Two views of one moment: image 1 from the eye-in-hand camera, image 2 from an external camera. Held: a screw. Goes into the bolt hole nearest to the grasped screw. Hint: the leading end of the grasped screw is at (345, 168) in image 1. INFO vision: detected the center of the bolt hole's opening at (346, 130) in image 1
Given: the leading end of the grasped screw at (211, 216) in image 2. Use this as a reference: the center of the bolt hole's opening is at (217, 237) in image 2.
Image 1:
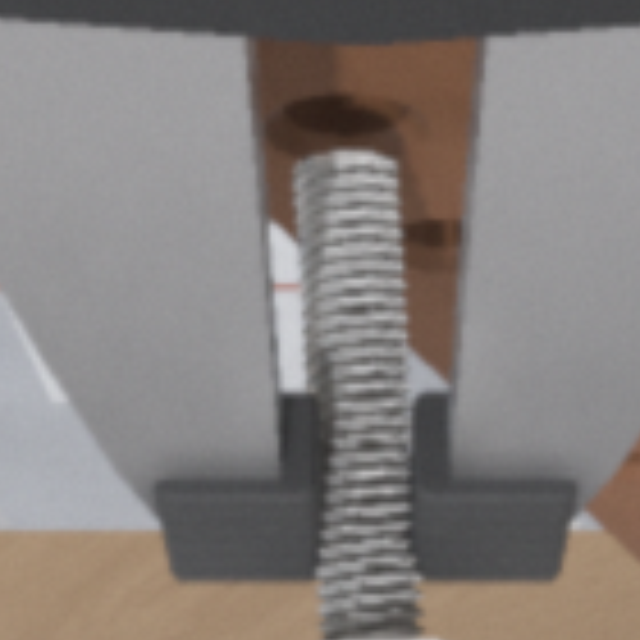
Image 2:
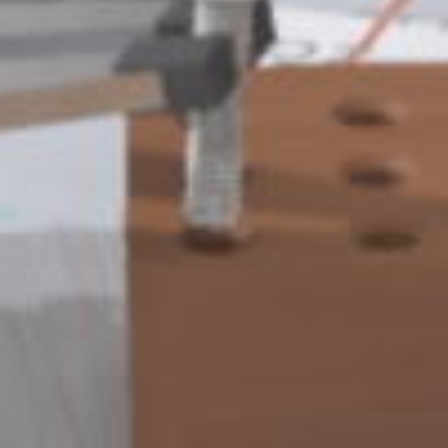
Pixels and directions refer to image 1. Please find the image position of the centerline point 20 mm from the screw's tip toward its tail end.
(360, 432)
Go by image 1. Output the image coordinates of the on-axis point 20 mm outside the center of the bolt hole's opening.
(345, 388)
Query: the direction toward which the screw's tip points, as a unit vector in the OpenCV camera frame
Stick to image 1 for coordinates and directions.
[-0.06, -0.99, 0.11]
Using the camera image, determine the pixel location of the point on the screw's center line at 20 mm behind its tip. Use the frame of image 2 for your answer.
(219, 89)
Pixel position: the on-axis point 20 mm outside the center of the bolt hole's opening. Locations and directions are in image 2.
(215, 112)
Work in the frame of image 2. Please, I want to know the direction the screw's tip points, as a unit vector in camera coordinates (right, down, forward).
[-0.06, 0.94, 0.34]
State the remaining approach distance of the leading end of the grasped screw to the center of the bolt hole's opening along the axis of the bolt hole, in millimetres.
3.3 mm
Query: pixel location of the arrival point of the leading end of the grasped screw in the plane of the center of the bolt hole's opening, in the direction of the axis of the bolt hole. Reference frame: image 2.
(212, 237)
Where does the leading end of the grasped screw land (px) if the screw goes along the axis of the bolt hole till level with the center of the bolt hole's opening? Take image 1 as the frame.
(345, 126)
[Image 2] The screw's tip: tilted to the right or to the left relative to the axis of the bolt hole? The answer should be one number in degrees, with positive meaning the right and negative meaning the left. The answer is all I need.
-4.0
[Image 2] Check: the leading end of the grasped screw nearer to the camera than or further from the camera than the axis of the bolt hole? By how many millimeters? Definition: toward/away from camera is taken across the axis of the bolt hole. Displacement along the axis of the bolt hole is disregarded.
Further, 0.2 mm
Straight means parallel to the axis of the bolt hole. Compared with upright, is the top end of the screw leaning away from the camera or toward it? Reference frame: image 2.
away
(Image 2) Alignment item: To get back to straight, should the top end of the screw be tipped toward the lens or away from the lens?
The top end should be tipped 2.0° toward the lens.
